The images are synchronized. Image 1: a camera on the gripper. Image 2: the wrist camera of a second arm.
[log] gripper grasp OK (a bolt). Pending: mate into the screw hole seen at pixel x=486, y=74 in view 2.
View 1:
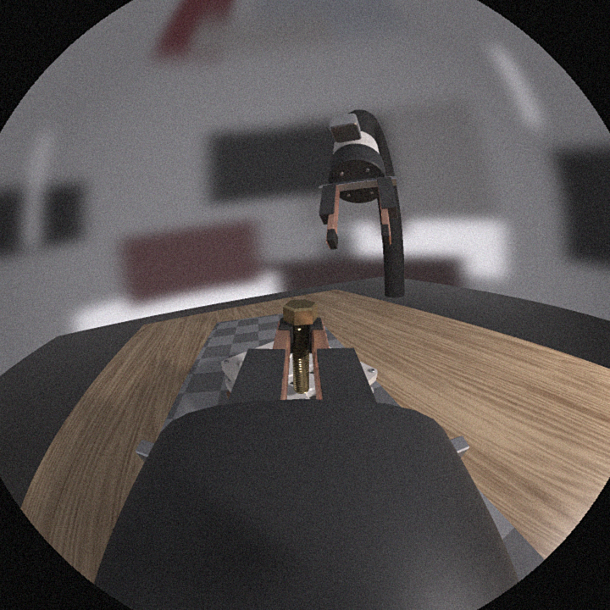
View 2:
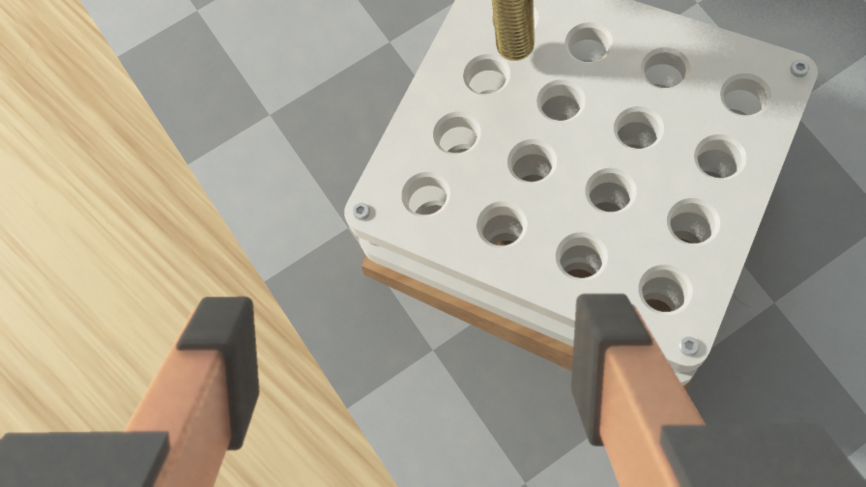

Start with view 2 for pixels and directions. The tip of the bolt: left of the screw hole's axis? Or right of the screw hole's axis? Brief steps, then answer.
Leading end at [515, 45], screw hole at [486, 74]
Gap along the axis ≈ 6.4 mm
Pushed straight in, it lands at [516, 56]
Its miss has a component of 31.2 px right
Scale that way ≈ 3.22 px/mm
Offset = 31.2 / 3.22 = 9.7 mm
Final answer: Right

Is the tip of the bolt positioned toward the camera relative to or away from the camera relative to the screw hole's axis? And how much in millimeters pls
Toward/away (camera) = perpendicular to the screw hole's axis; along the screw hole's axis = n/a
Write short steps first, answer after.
View 2: leading end at [515, 45], screw hole at [486, 74]
View 1: leading end at [301, 389], screw hole at [315, 393]
Let g be the gap along the axis, d the offset away from view 2's camera, and s the offset to the right in view 2
s ≈ 9.7 mm
In view 2 it looks 7.5 mm out along the axis: 0.51 g + 0.86 d - 0.03 s = 7.5
In view 1 it looks 3.0 mm out along the axis: 0.73 g - 0.66 d + 0.18 s = 3.0
Solving: g = 6.5 mm, d = 5.2 mm
Final answer: Away, 5.2 mm
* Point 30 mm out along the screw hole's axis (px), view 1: [316, 362]
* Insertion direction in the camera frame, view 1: [0.00, 0.94, 0.33]
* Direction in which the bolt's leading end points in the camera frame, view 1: [0.00, 0.94, 0.33]
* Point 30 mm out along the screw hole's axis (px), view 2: [479, 19]
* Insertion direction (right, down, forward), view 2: [0.12, 0.34, 0.93]
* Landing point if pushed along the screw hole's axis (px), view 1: [301, 395]
